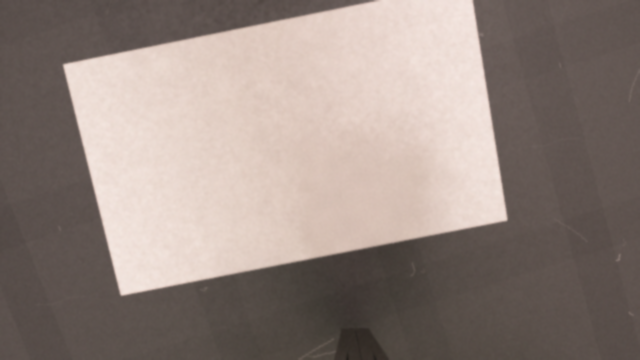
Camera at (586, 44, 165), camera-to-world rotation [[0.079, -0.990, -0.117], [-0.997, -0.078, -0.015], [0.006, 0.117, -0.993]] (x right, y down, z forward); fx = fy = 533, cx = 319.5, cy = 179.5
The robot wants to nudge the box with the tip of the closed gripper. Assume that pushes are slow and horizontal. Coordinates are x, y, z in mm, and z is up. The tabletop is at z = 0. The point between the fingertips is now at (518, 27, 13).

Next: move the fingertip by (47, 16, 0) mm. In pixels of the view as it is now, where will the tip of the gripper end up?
(314, 192)

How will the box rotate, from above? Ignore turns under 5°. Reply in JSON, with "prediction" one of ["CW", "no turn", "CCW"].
{"prediction": "no turn"}

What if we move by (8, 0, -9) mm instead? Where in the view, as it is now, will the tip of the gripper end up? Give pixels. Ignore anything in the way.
(355, 316)

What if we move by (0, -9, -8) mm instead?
(382, 343)
